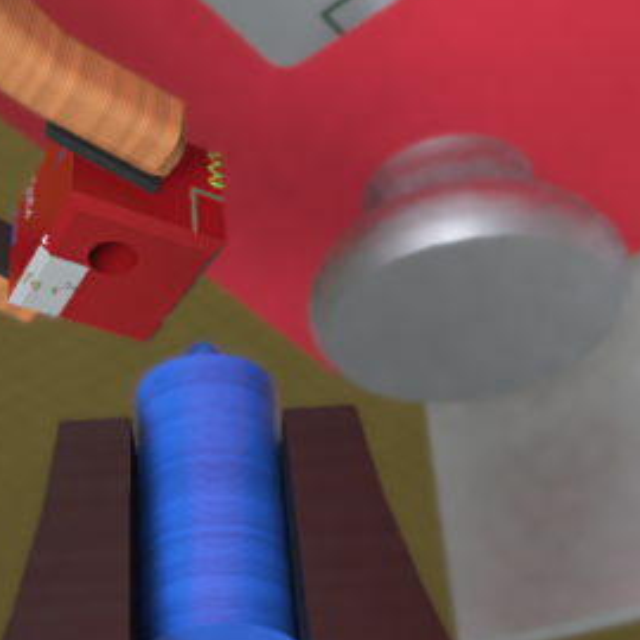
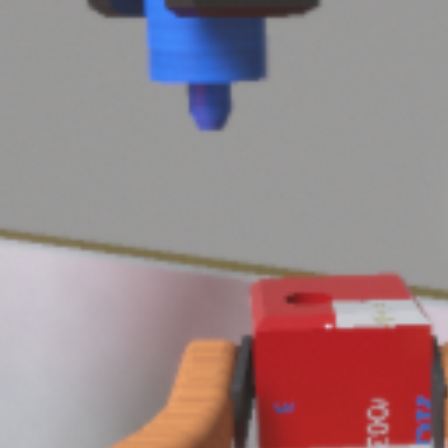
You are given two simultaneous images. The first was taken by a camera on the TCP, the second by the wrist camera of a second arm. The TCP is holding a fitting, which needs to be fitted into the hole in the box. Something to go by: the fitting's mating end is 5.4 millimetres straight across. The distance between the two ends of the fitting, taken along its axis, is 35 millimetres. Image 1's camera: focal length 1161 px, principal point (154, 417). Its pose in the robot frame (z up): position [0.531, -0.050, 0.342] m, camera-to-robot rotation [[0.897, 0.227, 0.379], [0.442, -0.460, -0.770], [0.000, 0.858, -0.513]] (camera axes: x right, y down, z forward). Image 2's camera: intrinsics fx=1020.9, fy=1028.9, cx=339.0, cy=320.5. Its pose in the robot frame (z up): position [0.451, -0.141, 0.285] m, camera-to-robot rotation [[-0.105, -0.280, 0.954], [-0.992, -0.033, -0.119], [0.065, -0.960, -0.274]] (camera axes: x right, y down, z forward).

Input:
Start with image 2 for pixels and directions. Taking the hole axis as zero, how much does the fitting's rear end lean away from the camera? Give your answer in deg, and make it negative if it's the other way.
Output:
0

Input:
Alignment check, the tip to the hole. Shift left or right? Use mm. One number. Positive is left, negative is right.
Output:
-11.4

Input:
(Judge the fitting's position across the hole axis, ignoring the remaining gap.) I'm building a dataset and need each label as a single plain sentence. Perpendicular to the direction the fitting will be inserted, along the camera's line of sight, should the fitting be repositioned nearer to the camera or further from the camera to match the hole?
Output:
It should be repositioned nearer to the camera.
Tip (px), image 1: (203, 350)
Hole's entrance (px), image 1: (112, 258)
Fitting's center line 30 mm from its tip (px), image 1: (217, 609)
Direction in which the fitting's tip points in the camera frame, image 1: [-0.02, -0.82, 0.57]
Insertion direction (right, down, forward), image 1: [-0.02, -0.82, 0.58]
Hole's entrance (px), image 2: (308, 298)
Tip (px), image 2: (211, 128)
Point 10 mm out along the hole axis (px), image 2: (306, 220)
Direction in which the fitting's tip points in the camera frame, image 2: [0.01, 0.96, 0.29]
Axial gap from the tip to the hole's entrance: 20.7 mm
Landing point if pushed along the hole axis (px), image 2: (218, 290)
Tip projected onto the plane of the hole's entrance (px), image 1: (195, 211)

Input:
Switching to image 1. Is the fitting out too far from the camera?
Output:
No

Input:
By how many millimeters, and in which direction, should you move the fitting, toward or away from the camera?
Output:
7.6 mm away from the camera
